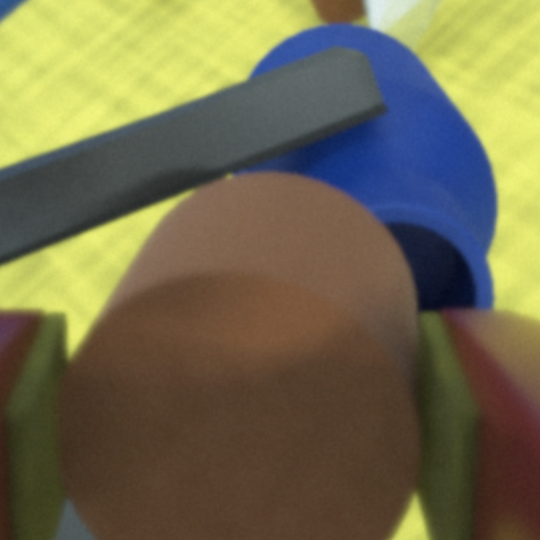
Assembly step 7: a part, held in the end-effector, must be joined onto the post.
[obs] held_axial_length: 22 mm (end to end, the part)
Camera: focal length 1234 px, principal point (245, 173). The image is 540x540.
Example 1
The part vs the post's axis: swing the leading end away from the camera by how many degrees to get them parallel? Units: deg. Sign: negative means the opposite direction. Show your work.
Leading end at (271, 310)
20 mm back along its center line: (238, 429)
If it were straight, that would be at (278, 431)
The difference has a component of 8.4 px toward the camera
At about 14.82 px/mm, that's 8.4 / 14.82 = 0.6 mm
Its tail end leans asin(0.6 / 20) = 2° that way, so its leading end points away from the camera
=> -2
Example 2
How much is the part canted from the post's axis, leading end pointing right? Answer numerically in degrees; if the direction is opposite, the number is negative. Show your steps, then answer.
Leading end at (271, 310)
20 mm back along its center line: (238, 429)
If it were straight, that would be at (278, 431)
The difference has a component of 39.0 px left
At about 16.24 px/mm, that's 39.0 / 16.24 = 2.4 mm
Its tail end leans asin(2.4 / 20) = 7° that way, so its leading end points right
=> 7
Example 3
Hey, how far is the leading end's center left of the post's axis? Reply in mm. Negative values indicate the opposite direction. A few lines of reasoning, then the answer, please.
Leading end at (271, 310), post at (394, 301)
Gap along the axis ≈ 1.5 mm
Pushed straight on, it lands at (271, 302)
Its miss has a component of 121.4 px left
Scale that way ≈ 12.81 px/mm
Offset = 121.4 / 12.81 = 9.5 mm
=> 9.5
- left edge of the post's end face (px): (294, 319)
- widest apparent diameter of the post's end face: 203 px
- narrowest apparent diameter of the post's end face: 187 px
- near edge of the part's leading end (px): (244, 172)
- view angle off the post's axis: 22°
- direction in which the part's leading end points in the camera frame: [0.12, -0.26, 0.96]
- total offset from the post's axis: 9.6 mm
